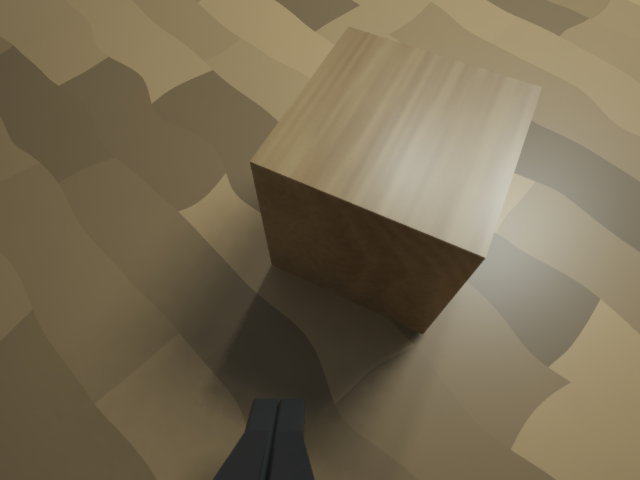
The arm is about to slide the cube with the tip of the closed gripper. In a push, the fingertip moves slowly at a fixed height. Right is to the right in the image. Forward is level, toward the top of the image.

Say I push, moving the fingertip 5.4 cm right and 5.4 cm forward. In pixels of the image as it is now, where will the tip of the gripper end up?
(445, 239)

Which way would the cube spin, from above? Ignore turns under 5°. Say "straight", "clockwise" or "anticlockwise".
anticlockwise

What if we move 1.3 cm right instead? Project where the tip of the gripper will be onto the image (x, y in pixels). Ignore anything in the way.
(325, 411)

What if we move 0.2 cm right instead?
(287, 411)

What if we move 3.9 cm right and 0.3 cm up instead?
(421, 410)

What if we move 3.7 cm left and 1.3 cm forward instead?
(154, 361)

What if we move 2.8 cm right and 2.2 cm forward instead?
(374, 334)

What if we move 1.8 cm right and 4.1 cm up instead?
(356, 386)
